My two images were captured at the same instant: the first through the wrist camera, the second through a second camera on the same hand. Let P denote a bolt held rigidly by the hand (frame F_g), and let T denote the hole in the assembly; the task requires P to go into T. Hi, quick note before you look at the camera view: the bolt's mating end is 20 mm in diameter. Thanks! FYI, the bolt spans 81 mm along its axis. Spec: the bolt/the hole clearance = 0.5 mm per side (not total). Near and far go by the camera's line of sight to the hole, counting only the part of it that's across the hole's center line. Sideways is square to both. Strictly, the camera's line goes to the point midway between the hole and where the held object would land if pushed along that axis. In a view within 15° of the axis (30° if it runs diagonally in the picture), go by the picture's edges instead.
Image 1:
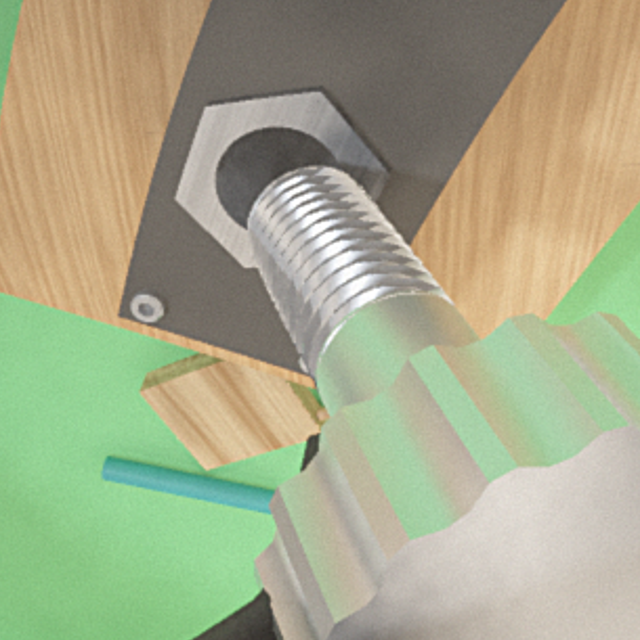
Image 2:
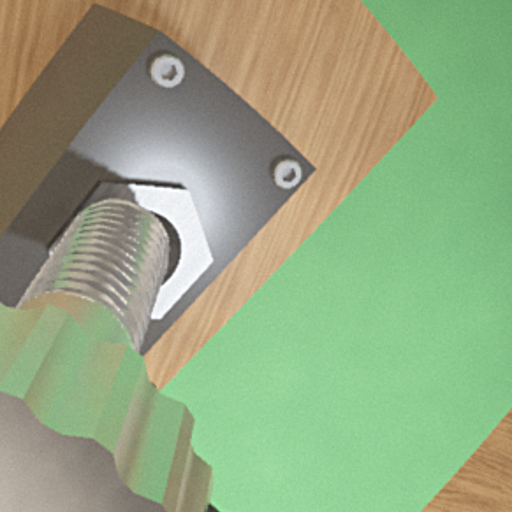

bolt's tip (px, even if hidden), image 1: (307, 221)
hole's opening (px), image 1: (278, 185)
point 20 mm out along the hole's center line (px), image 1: (249, 255)
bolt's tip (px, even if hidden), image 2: (120, 243)
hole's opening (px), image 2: (133, 254)
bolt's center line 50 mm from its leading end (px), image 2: (49, 389)
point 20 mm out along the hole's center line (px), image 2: (162, 304)
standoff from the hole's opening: 5 mm
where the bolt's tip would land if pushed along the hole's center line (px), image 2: (114, 233)
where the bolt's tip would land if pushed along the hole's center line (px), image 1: (312, 206)
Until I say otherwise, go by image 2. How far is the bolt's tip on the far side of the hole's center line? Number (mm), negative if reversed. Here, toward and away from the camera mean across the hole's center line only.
-7
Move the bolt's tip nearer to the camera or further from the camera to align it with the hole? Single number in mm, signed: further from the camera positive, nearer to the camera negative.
+7
